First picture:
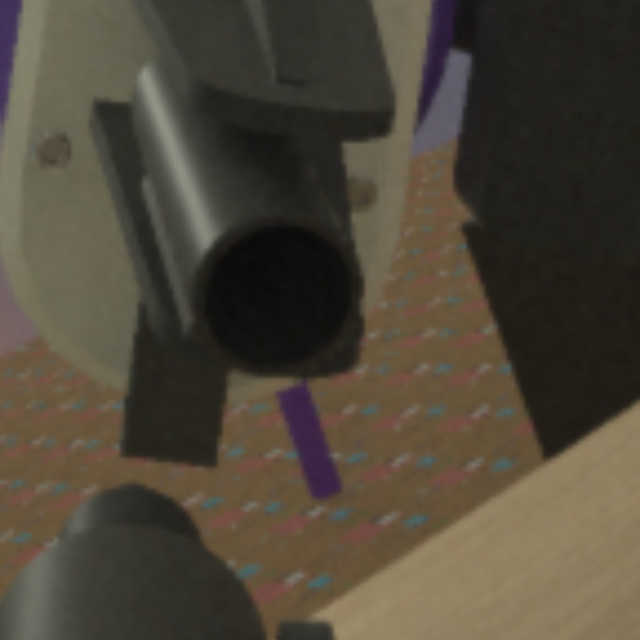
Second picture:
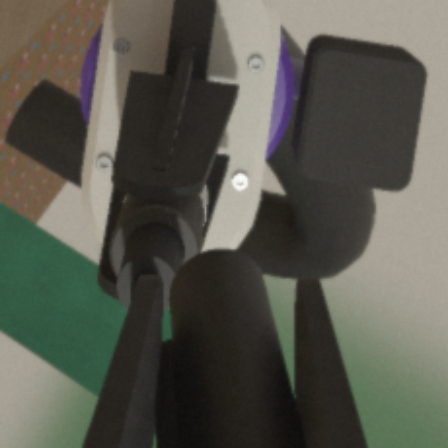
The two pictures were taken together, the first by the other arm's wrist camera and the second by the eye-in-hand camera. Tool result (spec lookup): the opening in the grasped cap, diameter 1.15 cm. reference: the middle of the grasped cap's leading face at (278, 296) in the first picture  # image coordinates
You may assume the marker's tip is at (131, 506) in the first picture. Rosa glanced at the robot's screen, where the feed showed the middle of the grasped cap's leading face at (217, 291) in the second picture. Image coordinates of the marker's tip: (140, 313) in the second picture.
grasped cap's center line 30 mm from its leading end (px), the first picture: (215, 142)
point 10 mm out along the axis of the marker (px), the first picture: (133, 447)
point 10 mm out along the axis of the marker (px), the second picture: (132, 350)
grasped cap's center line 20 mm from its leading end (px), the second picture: (235, 403)
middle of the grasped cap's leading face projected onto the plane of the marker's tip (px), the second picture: (219, 252)
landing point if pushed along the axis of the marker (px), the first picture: (290, 353)

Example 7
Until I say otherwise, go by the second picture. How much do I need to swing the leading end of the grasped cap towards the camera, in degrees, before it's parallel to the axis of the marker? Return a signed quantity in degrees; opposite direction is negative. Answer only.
-8

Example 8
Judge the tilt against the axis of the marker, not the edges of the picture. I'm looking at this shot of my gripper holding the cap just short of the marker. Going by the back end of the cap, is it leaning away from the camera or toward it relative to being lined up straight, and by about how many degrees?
Away from the camera, 8°

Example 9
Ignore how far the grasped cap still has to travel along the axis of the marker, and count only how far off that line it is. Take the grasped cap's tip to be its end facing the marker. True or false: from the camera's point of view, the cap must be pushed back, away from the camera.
True

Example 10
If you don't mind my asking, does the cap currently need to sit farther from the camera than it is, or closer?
farther

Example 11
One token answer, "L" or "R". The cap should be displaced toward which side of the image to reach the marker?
L

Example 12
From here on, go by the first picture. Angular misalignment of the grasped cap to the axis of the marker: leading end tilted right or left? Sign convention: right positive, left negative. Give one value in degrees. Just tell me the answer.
7

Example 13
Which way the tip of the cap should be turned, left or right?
It should be turned to the left.
